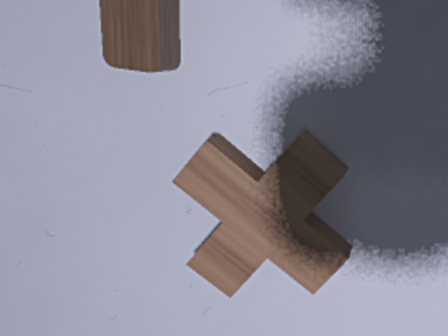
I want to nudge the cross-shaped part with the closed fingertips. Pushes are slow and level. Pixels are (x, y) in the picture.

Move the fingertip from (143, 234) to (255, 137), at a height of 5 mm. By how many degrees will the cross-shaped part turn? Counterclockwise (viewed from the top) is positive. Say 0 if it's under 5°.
-46
